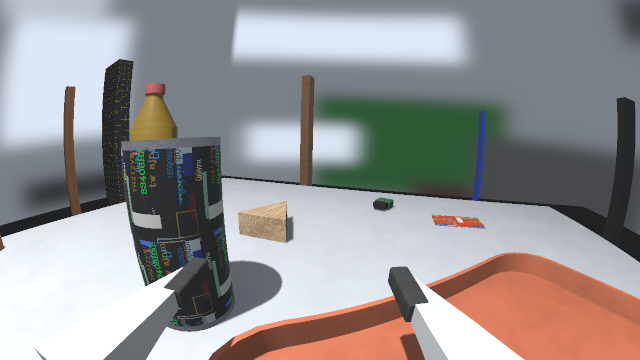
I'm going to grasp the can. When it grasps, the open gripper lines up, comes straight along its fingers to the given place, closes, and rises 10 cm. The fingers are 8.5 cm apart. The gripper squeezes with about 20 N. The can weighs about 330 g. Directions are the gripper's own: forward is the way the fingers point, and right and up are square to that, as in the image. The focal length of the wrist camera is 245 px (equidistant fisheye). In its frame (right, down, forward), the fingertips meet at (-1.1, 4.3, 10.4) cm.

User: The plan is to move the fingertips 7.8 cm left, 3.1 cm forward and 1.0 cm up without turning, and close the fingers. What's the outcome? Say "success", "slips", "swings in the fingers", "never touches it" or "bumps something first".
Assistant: success
